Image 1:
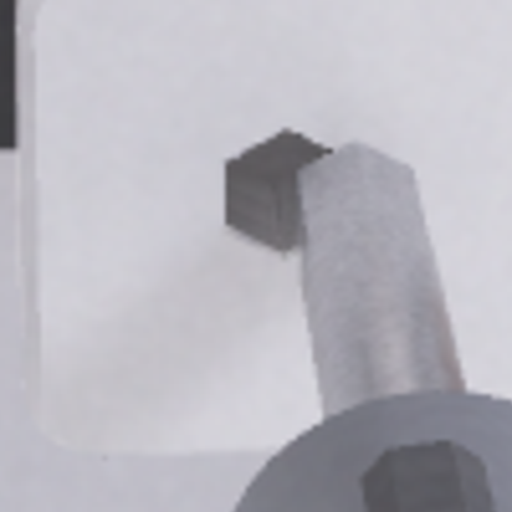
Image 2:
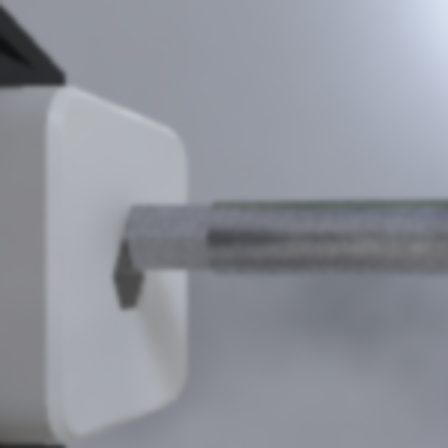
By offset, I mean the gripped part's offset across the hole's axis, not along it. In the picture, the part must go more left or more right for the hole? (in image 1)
More left
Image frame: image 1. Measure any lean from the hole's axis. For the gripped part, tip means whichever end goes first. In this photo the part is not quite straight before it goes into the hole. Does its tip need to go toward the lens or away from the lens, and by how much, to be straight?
Away from the lens, 2°
